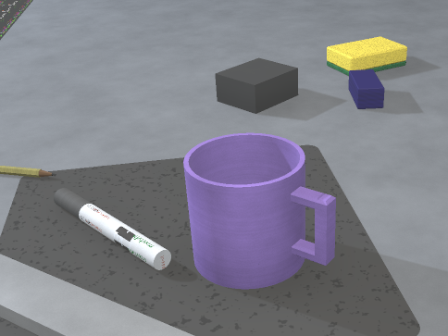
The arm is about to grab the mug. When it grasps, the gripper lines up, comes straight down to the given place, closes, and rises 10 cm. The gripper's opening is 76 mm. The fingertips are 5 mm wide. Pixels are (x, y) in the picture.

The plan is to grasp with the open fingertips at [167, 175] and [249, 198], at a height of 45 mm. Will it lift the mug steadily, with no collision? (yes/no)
yes
